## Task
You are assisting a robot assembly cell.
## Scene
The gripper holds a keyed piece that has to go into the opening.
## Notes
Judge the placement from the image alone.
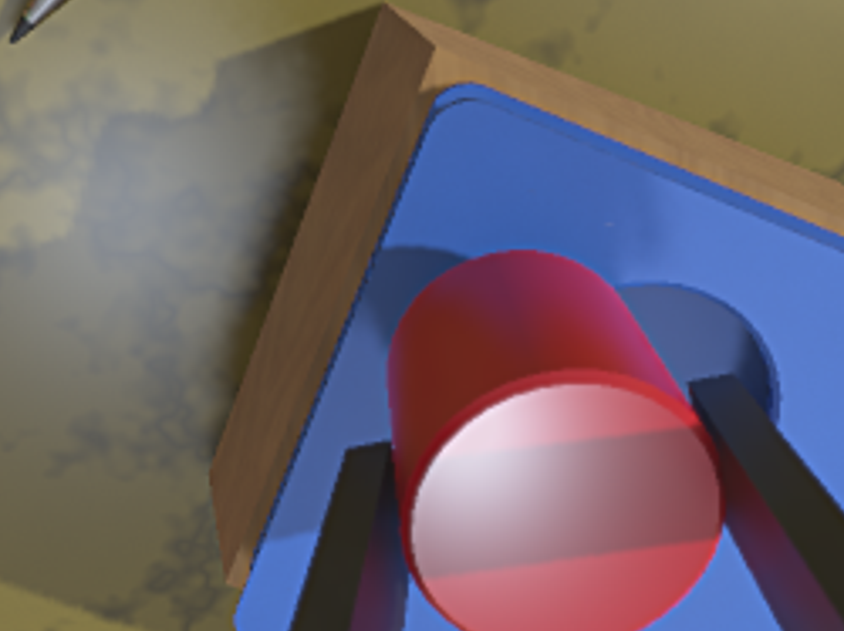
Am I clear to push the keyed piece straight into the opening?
Not yet. Swing the keyed piece's rear end 4 degrees to the left and 3 degrees nearer to the camera, pivoting on its leading end. Turn it 34 degrees clockwise, as seen from its rear end. Shift the keyed piece 17 mm to the right and 18 mm further from the camera. Then push it straight in.

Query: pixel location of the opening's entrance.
(642, 413)

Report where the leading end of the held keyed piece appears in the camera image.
(513, 368)

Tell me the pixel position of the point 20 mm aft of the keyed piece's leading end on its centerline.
(534, 430)

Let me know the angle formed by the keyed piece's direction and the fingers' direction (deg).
10

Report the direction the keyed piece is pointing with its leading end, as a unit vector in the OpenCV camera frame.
[-0.11, -0.40, 0.91]

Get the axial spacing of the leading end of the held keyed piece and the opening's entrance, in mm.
10

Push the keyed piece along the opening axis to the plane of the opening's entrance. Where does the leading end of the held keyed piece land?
(509, 344)
